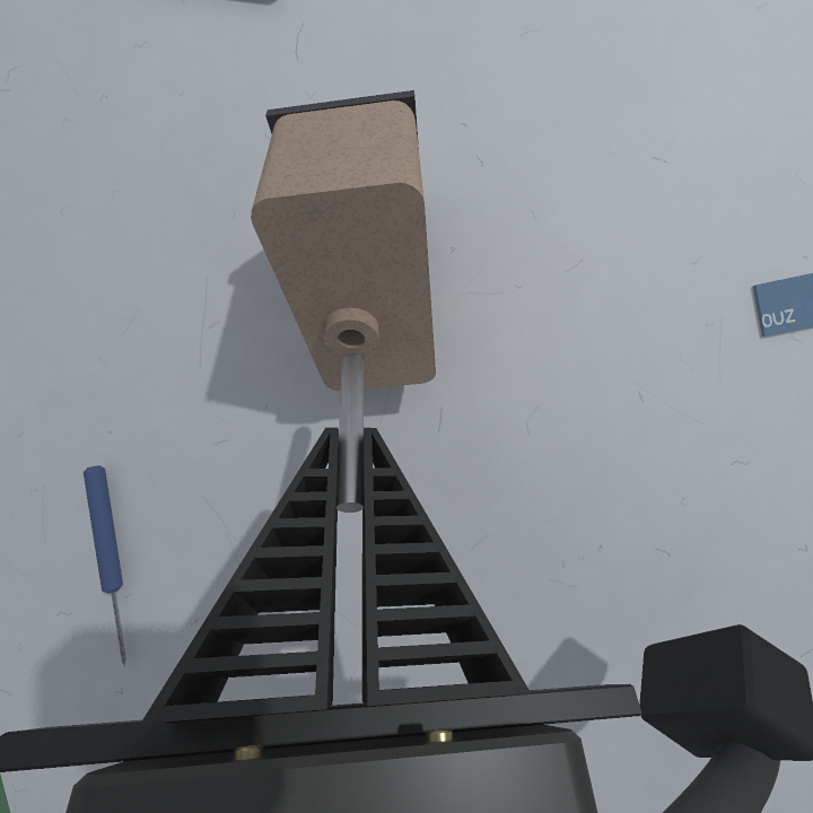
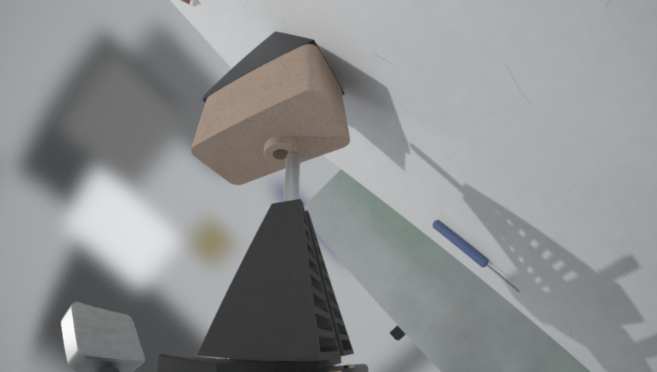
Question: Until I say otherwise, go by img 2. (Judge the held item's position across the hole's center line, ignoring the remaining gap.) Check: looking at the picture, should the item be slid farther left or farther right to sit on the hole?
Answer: Farther left

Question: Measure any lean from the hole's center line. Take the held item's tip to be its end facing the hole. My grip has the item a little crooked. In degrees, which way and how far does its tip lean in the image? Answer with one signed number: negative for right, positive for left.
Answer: -3°

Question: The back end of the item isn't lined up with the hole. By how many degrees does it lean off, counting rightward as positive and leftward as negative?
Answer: -3°

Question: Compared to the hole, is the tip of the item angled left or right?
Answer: Right.

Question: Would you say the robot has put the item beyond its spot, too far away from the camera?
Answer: No
